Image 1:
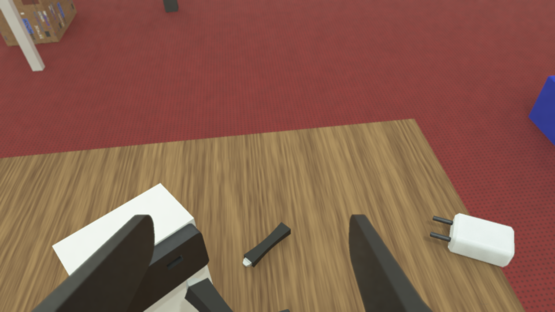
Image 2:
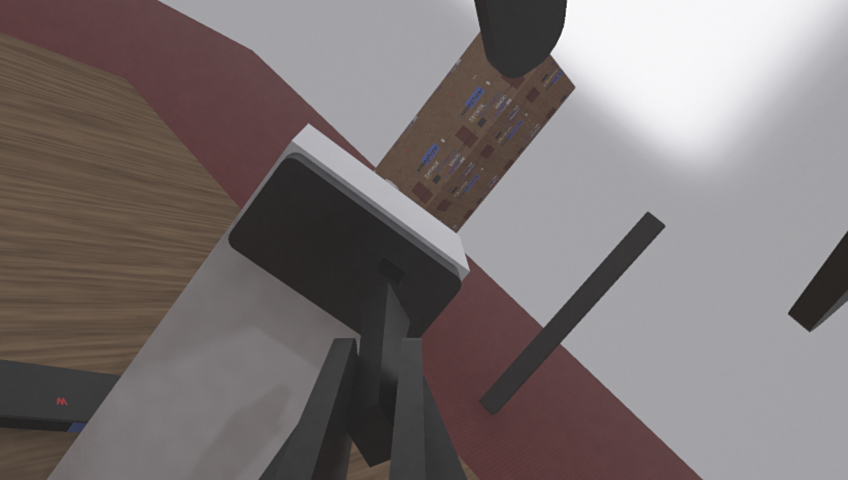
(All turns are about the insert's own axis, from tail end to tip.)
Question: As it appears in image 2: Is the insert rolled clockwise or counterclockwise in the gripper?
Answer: counterclockwise
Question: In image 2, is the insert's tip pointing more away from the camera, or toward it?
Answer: away
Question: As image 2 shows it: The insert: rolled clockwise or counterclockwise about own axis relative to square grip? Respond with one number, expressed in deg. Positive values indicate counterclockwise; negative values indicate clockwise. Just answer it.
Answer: 25.2
